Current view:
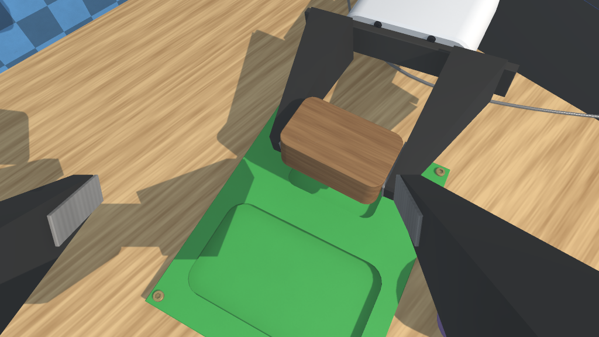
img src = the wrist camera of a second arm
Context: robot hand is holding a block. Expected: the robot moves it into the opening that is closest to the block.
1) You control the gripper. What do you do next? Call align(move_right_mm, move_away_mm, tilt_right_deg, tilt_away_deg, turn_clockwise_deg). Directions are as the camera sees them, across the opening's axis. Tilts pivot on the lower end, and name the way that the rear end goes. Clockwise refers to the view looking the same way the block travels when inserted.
align(2.7, 5.8, 0, 0, -2)
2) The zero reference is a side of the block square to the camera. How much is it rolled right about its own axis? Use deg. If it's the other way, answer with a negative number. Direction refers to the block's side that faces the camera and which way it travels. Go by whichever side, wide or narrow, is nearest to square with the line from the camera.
-18
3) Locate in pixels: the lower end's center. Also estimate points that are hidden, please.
(337, 159)
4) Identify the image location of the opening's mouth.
(338, 178)
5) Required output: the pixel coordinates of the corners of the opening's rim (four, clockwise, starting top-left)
(309, 139), (391, 175), (370, 221), (284, 181)
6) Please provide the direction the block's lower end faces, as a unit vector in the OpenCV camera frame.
[-0.01, 0.48, 0.88]
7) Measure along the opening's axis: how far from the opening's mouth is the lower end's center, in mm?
32.6 mm
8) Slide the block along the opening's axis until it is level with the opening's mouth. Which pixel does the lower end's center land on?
(332, 185)
